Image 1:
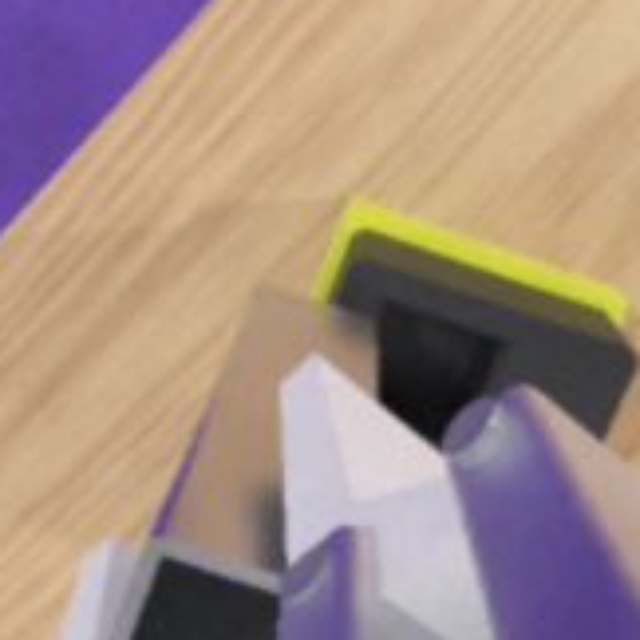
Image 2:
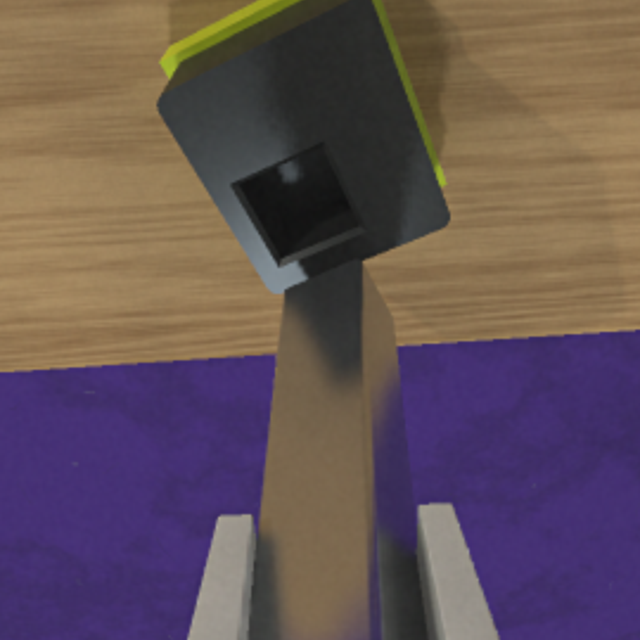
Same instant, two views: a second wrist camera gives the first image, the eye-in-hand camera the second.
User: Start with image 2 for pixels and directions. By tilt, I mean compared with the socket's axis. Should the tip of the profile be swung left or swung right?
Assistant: It should be swung left.
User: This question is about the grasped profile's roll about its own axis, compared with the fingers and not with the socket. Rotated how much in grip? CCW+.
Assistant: +25°
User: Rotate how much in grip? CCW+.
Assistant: -25°
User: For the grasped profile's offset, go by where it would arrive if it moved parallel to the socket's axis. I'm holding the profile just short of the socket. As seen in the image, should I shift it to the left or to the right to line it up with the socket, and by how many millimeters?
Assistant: To the left, 9 mm
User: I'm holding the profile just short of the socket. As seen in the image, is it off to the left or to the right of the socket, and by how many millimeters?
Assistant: To the right, 9 mm
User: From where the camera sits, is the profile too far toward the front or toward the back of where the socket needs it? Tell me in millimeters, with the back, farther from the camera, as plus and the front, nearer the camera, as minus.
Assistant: +20 mm
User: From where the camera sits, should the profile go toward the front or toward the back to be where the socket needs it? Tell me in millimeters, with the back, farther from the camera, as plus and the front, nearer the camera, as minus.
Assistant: -20 mm
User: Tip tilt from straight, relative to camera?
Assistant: 2° toward the camera.
